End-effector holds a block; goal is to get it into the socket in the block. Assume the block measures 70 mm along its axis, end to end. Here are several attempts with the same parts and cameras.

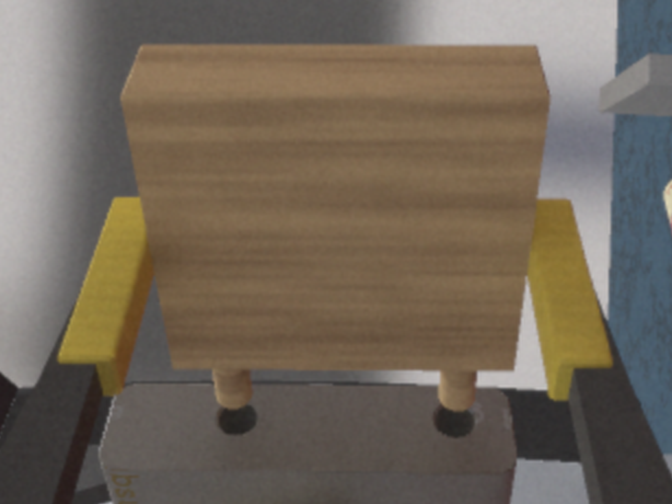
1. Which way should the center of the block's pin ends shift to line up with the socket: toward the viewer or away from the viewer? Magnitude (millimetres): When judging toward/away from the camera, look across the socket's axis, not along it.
0.0 mm

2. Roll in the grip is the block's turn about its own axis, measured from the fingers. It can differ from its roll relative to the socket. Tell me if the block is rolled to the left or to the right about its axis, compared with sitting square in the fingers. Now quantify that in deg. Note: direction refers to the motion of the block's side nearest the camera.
0°

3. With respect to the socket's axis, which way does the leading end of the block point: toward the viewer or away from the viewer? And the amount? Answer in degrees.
0°

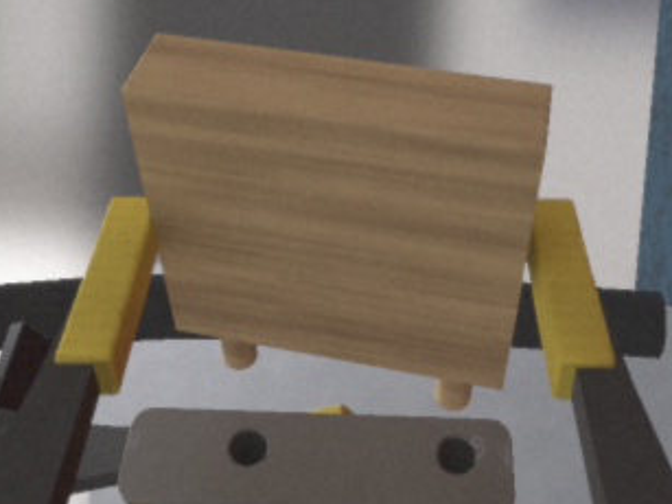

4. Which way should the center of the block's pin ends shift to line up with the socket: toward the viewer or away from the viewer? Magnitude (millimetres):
7.0 mm toward

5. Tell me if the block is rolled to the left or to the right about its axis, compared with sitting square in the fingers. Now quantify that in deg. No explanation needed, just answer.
11° left

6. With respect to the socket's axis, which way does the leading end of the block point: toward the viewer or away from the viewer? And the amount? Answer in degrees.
3° toward

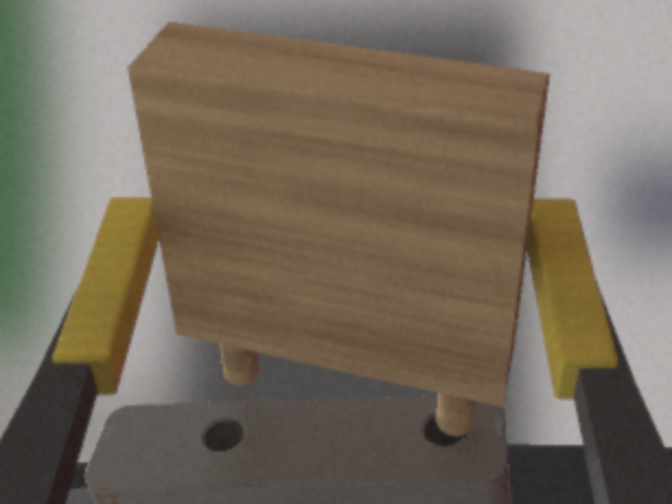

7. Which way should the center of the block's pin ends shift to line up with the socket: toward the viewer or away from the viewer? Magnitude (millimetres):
3.9 mm toward

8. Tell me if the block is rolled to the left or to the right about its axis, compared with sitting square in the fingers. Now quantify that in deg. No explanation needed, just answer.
15° left

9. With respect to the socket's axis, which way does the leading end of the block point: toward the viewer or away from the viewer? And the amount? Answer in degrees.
6° away

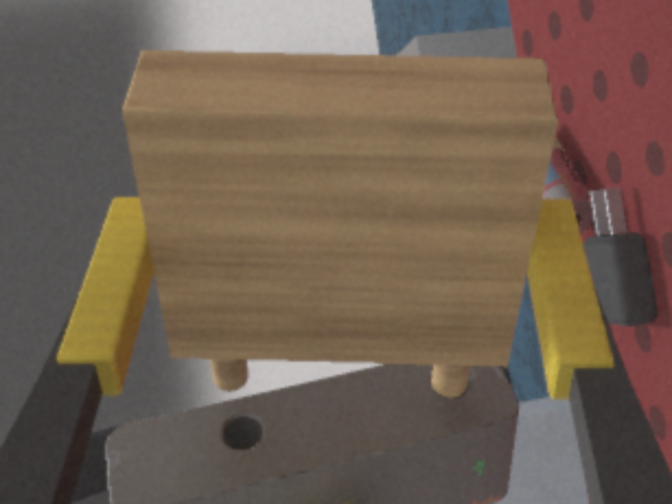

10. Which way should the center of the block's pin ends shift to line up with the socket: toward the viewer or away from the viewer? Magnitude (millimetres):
1.8 mm toward

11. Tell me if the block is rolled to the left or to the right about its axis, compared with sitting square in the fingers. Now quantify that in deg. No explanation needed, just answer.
0°

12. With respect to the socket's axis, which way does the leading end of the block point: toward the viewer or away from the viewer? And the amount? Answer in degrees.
6° away

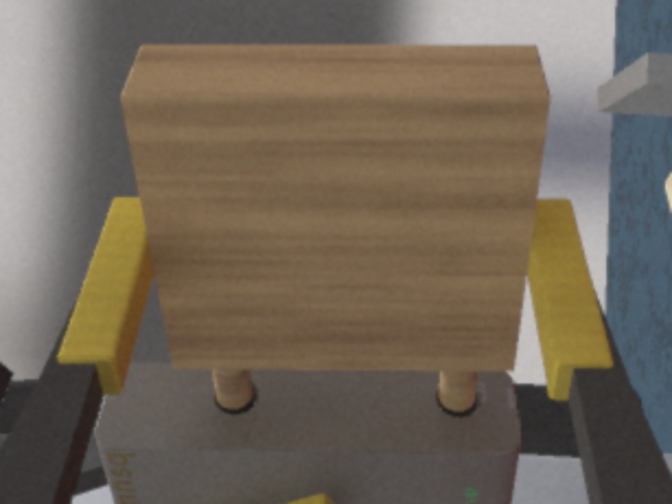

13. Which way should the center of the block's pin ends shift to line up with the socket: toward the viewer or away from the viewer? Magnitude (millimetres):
0.1 mm away

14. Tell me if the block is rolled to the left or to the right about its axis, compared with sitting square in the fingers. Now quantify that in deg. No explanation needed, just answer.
0°

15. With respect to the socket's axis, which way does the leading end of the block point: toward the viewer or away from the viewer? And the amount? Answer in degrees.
0°

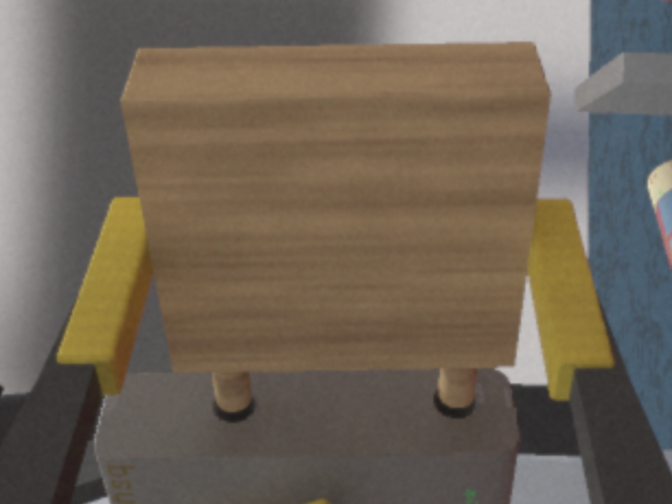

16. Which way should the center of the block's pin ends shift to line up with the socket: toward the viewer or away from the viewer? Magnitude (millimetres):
0.0 mm

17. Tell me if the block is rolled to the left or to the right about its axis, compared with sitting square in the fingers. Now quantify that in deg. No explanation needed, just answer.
2° right

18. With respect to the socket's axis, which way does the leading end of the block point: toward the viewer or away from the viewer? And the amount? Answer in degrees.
0°
